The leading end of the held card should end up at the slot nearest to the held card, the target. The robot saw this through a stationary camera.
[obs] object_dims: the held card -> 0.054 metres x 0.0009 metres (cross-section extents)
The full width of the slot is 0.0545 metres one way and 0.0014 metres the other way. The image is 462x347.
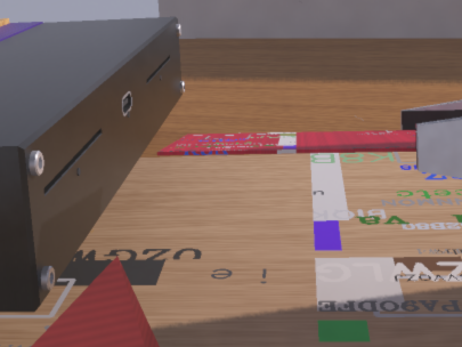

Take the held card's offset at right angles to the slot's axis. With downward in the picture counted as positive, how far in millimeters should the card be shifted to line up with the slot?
+3.0 mm

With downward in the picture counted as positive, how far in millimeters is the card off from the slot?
-3.0 mm

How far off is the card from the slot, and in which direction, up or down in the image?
3.0 mm up

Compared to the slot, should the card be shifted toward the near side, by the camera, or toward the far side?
Toward the near side, 6.9 mm.

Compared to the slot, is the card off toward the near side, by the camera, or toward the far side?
Toward the far side, 6.9 mm.

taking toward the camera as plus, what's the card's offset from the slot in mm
-6.9 mm
